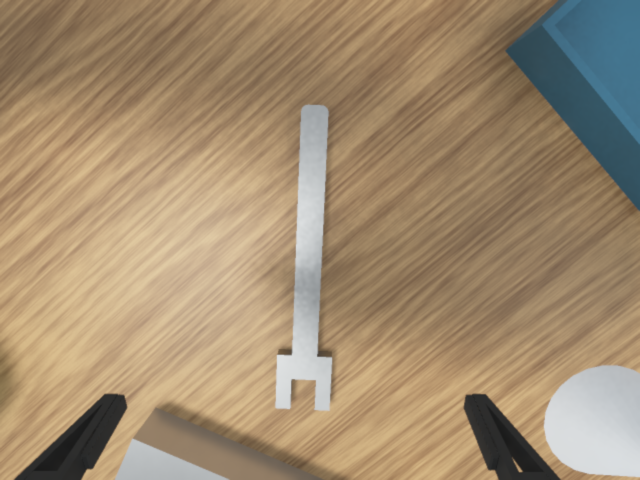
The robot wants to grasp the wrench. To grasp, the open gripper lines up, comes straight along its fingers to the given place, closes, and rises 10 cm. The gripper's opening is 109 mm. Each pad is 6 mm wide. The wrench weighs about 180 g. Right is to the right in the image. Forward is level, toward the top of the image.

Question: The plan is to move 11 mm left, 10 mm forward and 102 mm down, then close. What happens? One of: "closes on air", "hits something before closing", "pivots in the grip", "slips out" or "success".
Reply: success

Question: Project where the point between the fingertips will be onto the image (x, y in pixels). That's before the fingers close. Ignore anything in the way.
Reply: [288, 287]
